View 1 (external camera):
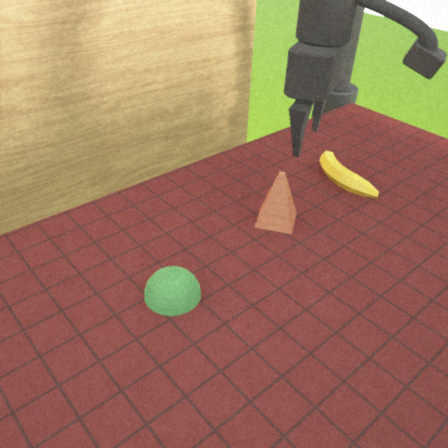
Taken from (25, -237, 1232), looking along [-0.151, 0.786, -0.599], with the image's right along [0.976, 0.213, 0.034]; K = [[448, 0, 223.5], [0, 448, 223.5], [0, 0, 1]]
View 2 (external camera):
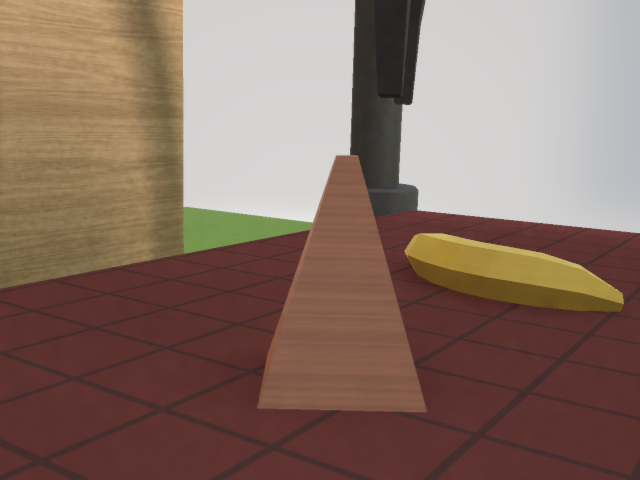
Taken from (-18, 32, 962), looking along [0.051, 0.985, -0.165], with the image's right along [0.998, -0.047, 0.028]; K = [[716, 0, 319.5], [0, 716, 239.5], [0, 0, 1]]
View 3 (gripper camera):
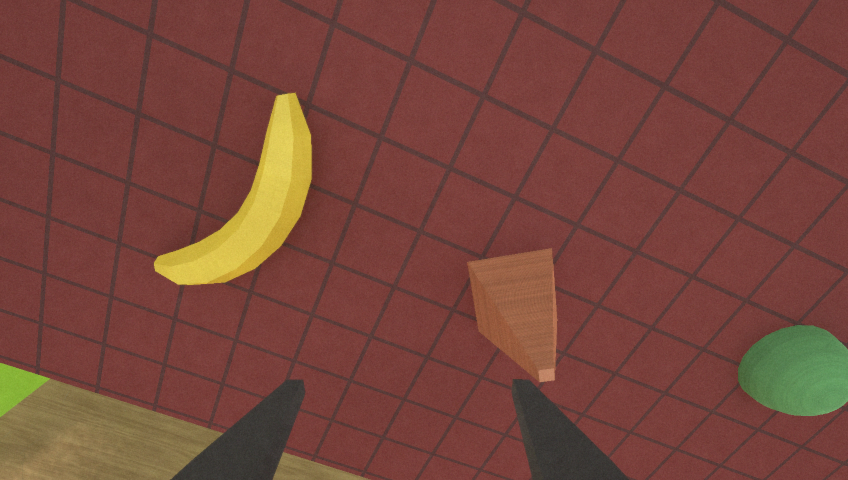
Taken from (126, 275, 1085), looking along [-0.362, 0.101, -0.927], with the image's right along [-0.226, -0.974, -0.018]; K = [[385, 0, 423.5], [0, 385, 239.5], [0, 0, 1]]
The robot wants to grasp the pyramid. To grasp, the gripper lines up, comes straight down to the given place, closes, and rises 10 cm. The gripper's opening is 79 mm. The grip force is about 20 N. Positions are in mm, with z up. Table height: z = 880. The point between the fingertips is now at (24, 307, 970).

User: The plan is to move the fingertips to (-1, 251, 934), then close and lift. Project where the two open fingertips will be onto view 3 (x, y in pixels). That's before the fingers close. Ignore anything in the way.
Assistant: (456, 351) and (623, 351)

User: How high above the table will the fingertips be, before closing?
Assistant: 54 mm

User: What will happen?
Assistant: It's held firmly, and lifts cleanly.

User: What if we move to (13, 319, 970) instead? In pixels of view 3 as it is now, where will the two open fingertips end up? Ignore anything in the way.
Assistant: (285, 411) and (486, 412)

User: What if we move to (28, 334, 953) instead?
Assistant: (254, 359) and (440, 359)
